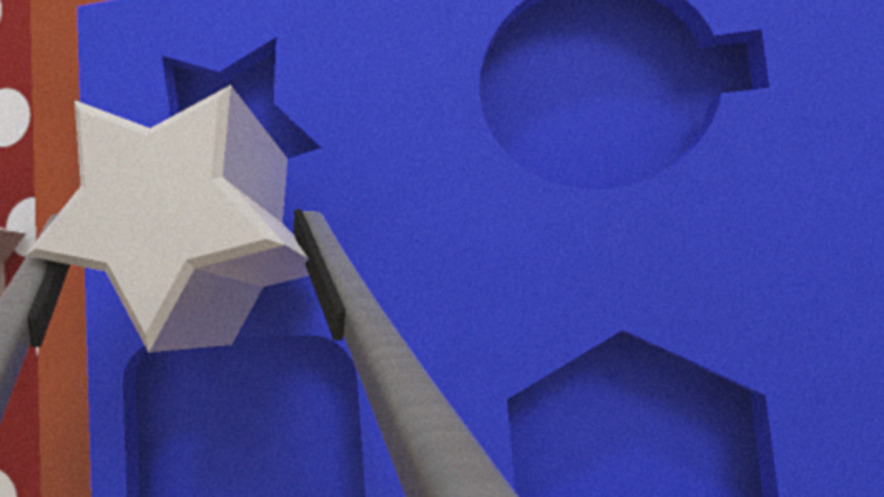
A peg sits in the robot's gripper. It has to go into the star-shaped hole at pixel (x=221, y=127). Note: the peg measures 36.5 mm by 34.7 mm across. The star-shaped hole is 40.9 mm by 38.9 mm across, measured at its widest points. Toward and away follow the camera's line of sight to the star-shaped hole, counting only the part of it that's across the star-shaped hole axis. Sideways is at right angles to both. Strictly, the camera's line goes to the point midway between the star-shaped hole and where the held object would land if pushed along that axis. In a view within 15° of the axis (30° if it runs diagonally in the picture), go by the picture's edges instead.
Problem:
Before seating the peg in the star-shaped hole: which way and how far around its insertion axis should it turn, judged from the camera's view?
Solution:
counterclockwise 1.9°
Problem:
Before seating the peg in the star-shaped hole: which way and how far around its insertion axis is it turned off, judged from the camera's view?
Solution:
clockwise 1.9°
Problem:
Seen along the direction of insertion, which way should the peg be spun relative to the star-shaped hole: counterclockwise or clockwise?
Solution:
It should be spun counterclockwise.
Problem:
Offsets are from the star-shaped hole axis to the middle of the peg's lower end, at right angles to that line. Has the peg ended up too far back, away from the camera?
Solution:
No
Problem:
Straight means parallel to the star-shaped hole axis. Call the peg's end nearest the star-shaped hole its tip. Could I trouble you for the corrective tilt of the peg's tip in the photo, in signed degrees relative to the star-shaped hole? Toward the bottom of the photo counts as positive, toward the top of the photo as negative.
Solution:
-2.9°
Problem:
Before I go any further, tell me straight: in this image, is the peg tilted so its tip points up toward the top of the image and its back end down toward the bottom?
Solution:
No
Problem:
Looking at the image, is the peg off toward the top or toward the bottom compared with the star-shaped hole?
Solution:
It's off toward the bottom of the image.
